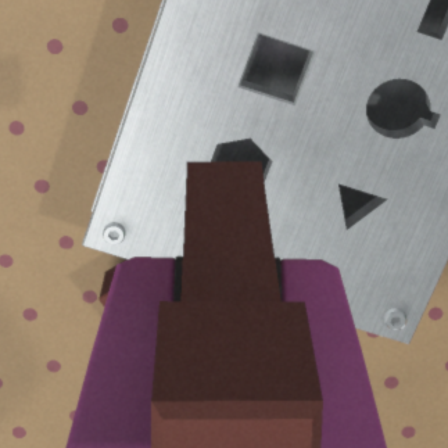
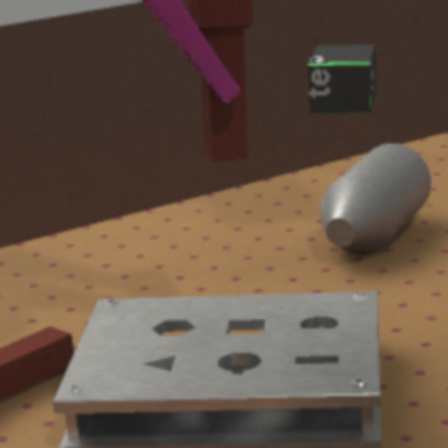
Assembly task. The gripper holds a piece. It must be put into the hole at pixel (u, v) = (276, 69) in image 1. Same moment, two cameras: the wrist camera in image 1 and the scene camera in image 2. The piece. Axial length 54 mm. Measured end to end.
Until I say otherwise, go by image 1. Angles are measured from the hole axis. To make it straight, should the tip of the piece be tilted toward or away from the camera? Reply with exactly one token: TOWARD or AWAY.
TOWARD
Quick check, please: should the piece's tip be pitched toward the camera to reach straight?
Yes
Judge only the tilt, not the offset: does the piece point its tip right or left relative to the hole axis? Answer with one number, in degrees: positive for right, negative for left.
-1.6
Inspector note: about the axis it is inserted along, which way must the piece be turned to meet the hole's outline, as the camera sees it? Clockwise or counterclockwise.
clockwise
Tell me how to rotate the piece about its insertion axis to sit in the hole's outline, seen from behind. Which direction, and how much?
Clockwise, 18.1 degrees
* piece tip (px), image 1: [223, 194]
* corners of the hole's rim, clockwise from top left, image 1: [259, 34], [313, 52], [293, 103], [240, 86]
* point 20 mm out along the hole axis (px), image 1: [282, 110]
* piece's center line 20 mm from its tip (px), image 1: [226, 269]
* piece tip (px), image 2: [226, 155]
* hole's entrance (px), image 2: [246, 325]
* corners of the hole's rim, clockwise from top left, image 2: [229, 319], [265, 318], [263, 332], [226, 333]
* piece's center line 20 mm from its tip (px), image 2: [223, 86]
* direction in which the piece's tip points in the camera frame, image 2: [0.01, 0.87, 0.50]
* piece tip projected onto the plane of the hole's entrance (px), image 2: [237, 313]
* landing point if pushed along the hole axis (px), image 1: [224, 69]
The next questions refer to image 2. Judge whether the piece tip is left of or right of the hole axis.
left
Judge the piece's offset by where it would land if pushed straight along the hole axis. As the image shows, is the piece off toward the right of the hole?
No
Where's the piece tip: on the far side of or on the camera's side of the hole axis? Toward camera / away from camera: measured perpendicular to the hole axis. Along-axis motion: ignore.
far side
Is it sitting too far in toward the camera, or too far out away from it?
Too far out away from it
